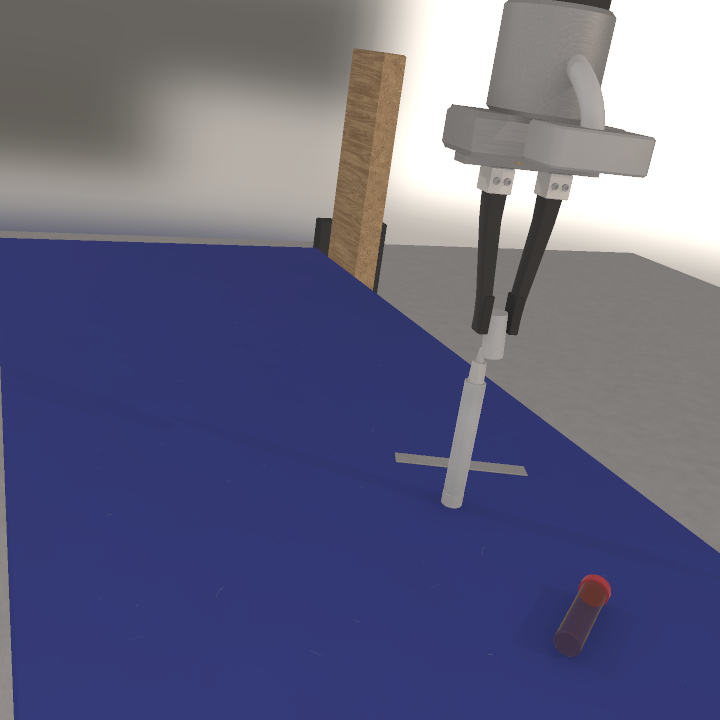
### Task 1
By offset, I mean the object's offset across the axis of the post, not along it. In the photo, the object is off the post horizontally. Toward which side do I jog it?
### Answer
The left side
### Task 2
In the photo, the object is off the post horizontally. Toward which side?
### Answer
The right side
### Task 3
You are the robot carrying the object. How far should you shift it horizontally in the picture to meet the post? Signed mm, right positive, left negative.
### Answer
-8.0 mm
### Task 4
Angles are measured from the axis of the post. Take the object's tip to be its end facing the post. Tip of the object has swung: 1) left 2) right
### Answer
2
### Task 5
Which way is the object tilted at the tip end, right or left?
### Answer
Right
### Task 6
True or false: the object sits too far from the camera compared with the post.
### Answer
False
